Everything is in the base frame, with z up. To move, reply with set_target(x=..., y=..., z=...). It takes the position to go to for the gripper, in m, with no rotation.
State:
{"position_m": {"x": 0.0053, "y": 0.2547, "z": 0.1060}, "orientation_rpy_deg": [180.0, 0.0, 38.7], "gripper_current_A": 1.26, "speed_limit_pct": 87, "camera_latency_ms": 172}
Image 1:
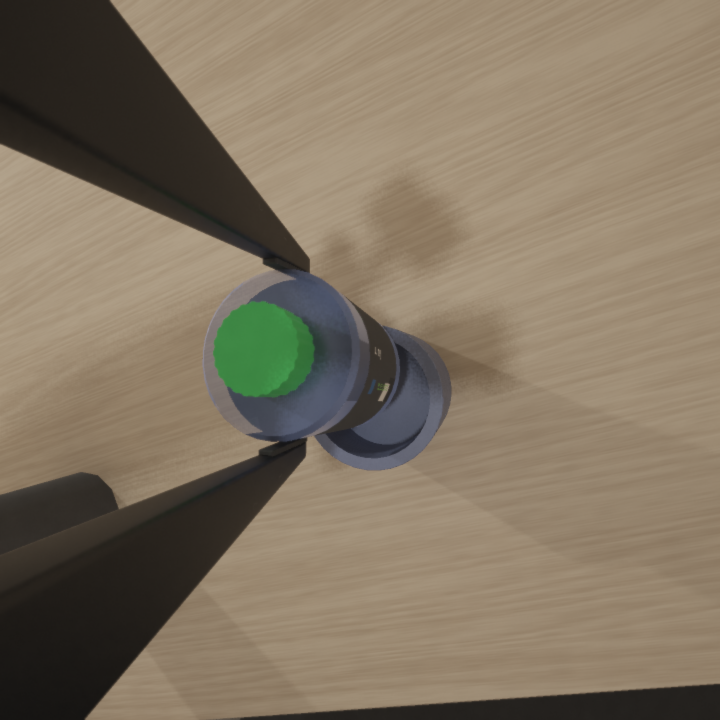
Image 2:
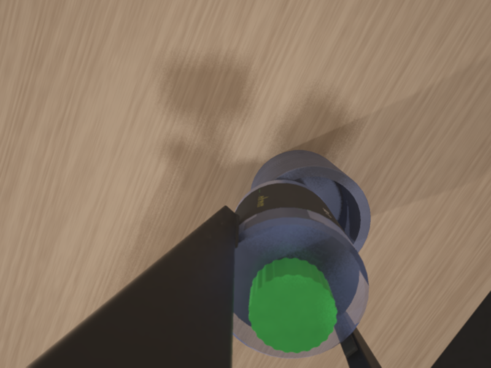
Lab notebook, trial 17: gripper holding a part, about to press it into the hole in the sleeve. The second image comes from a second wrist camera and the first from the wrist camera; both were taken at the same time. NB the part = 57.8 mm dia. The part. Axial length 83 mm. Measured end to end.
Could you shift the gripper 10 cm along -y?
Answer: set_target(x=0.0053, y=0.1547, z=0.1060)

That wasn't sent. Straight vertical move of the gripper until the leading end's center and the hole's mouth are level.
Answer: set_target(x=0.0053, y=0.2547, z=0.1012)
